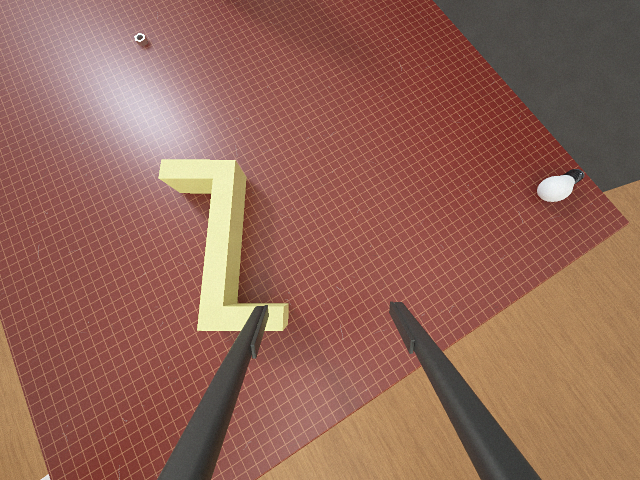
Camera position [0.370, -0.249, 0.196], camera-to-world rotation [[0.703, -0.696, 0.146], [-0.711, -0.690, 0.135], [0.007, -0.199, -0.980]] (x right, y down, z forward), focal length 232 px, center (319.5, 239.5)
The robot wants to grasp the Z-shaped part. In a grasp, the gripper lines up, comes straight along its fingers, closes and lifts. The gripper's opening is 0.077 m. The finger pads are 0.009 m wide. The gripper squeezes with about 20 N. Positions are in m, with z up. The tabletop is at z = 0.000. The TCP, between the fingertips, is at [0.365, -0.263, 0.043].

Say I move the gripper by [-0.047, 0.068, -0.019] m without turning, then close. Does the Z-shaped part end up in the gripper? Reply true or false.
true

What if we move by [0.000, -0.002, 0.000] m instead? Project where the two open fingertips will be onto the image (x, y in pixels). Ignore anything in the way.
[270, 312] and [391, 308]

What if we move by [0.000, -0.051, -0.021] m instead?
[325, 361] and [435, 357]
